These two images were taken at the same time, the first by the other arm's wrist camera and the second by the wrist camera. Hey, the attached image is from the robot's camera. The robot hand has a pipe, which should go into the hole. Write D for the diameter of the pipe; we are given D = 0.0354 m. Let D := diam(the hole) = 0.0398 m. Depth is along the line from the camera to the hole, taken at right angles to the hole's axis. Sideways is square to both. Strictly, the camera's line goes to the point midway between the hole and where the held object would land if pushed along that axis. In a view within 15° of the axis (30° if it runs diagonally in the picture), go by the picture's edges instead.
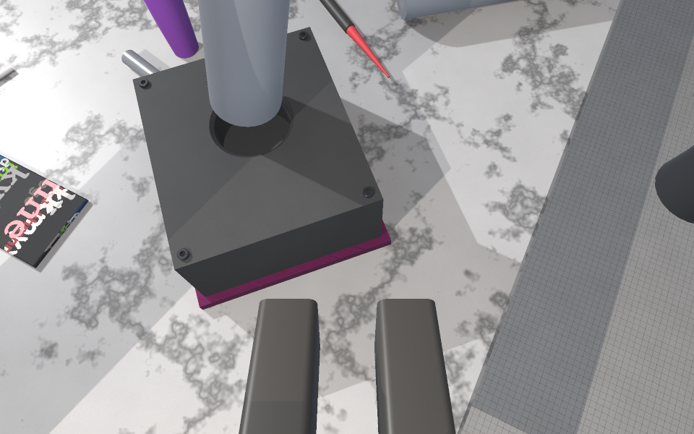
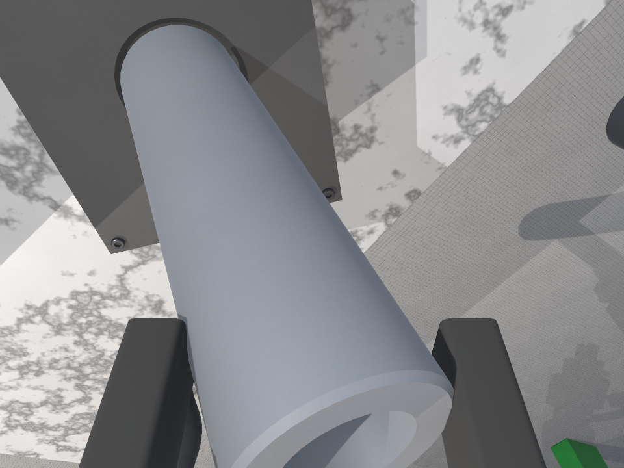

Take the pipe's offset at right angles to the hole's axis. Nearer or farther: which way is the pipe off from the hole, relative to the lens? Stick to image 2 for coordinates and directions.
Nearer

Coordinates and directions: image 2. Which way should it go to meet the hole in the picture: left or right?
Right

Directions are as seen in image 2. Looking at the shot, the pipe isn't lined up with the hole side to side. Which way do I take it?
Right

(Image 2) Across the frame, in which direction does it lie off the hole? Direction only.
left

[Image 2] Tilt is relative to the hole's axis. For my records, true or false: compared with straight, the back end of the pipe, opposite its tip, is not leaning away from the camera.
True

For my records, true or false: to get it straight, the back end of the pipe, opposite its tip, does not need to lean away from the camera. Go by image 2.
False

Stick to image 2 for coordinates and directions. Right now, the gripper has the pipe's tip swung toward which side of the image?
Left

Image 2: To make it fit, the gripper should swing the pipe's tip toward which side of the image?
Right
